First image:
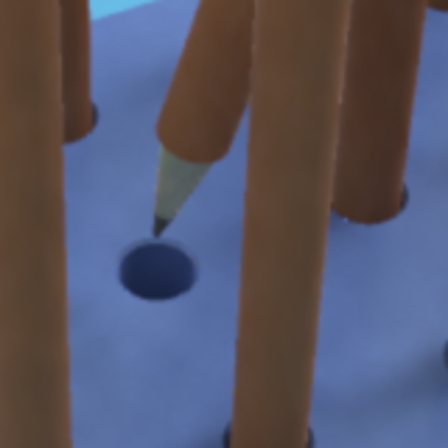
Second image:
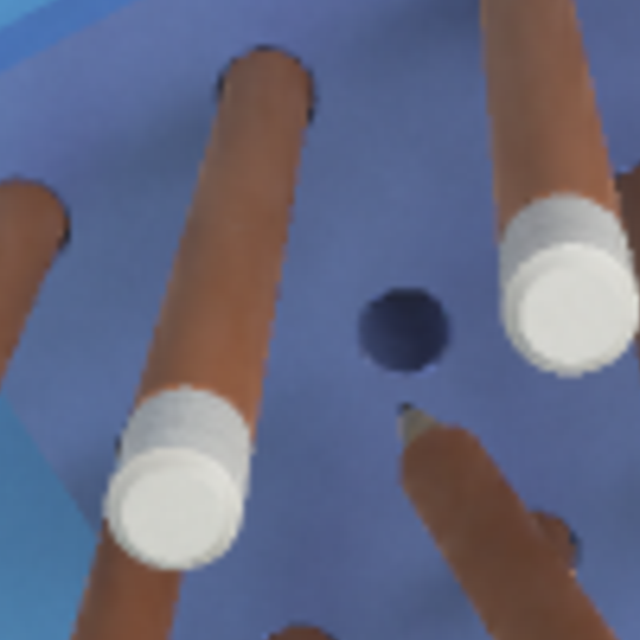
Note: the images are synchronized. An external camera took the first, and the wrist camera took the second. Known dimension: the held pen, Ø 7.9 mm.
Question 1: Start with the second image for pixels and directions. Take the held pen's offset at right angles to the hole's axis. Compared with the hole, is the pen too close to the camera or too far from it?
Too far

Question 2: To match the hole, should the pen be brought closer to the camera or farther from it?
Closer

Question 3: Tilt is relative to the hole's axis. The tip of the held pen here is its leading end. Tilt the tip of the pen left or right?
Right

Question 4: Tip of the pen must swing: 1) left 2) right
2

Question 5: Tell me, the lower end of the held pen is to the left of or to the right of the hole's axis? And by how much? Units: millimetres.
0.1 mm right

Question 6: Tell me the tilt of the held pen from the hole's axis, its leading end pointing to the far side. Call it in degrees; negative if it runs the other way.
+1
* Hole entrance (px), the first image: (156, 268)
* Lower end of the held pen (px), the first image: (156, 234)
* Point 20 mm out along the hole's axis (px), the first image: (158, 138)
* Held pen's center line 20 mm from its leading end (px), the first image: (206, 100)
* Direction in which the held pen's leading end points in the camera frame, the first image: [-0.24, 0.63, 0.74]
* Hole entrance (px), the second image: (404, 333)
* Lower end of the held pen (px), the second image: (403, 406)
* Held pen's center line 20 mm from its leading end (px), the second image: (456, 489)
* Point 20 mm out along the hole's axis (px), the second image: (402, 413)
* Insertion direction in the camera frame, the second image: [-0.04, -0.38, 0.92]
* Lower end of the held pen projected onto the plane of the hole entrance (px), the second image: (404, 369)
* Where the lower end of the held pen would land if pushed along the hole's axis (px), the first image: (155, 293)
